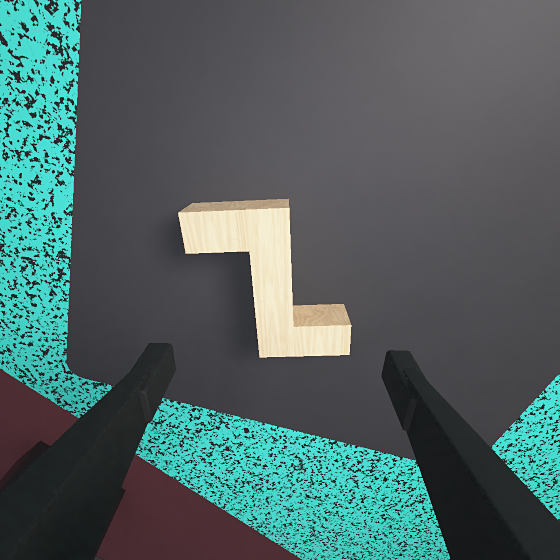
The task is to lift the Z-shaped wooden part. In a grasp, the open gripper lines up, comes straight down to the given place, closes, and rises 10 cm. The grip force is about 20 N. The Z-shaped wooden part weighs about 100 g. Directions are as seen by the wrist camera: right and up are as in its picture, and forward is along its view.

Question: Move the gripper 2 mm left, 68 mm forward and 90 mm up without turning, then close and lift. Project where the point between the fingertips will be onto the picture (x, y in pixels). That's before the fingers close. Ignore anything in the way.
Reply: (276, 195)

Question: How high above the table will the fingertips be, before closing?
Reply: 17 mm

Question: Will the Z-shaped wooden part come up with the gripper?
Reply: No.

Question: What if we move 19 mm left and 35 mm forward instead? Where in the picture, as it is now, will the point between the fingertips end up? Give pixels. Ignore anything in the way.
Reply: (243, 343)

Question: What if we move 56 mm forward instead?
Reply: (279, 336)
